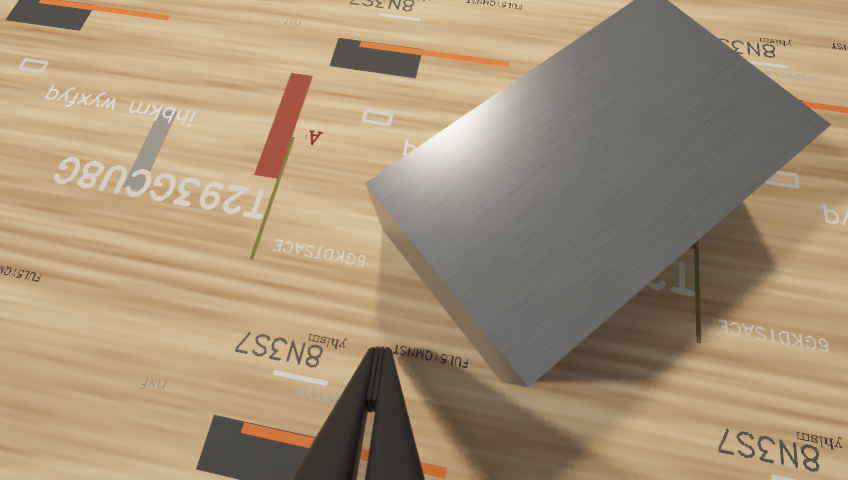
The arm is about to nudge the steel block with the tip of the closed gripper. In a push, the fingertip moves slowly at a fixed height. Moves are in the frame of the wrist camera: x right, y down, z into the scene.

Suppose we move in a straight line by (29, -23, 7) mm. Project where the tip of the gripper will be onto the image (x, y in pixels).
(472, 274)

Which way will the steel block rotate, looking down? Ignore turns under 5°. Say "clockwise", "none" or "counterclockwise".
none
